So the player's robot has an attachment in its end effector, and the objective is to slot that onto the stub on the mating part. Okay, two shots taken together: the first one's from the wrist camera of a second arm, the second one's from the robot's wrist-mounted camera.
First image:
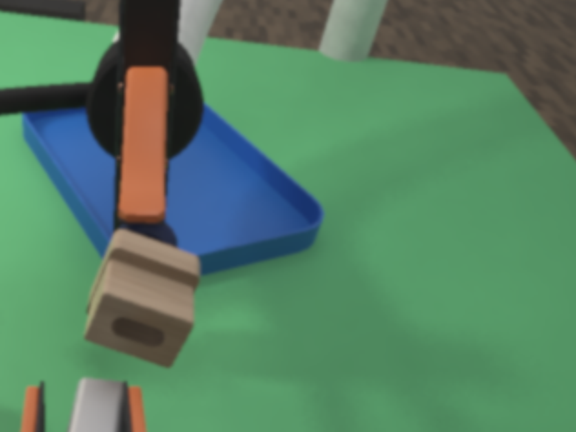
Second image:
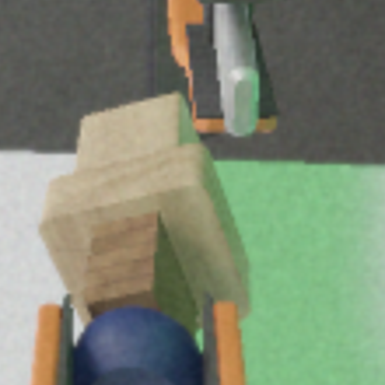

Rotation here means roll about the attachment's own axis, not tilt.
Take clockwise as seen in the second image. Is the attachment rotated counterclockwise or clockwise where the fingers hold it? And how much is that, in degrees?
Counterclockwise, 18°
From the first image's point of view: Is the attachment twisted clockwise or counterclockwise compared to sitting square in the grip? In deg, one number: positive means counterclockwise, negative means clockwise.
-18
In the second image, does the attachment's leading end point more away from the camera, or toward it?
Away
